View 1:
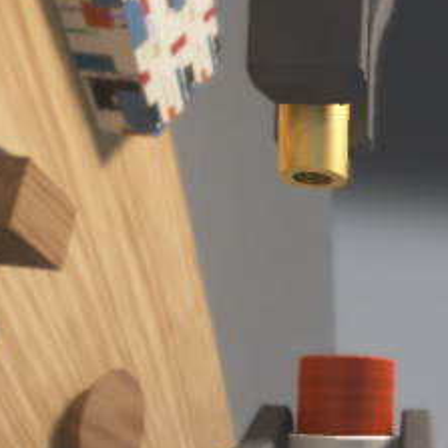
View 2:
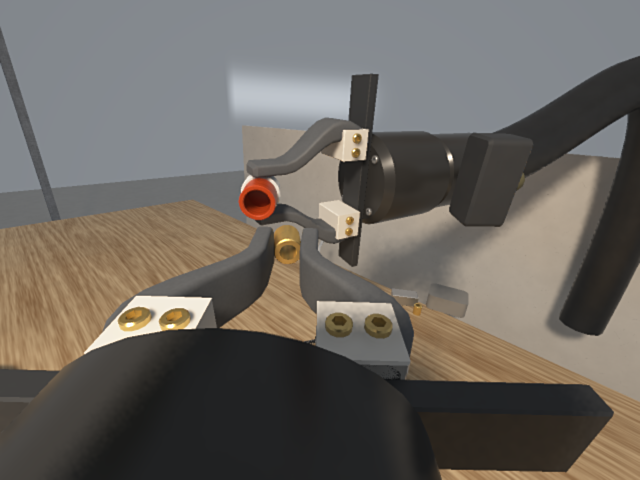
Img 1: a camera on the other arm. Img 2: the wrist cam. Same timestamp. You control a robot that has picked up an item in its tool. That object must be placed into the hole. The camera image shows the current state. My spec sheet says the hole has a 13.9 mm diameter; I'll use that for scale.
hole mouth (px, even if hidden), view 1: x=347, y=359
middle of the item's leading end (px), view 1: x=312, y=178
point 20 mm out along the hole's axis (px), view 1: x=350, y=256
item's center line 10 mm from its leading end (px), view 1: x=313, y=115
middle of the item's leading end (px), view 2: x=286, y=236
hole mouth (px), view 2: x=257, y=203
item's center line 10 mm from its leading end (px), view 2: x=287, y=247
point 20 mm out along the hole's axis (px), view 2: x=251, y=218
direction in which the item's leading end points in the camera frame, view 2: [-0.15, -0.45, 0.88]
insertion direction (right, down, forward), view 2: [-0.07, -0.45, 0.89]
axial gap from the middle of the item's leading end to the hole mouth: 28.5 mm
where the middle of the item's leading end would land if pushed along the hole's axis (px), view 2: x=288, y=212
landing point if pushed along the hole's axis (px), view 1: x=308, y=349
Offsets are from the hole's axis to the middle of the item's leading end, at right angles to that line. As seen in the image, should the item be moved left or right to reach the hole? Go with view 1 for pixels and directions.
Right
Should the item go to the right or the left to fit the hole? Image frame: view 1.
It should go to the right.
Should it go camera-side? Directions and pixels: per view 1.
No.
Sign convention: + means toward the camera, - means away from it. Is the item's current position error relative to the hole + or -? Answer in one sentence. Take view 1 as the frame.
The error is +.
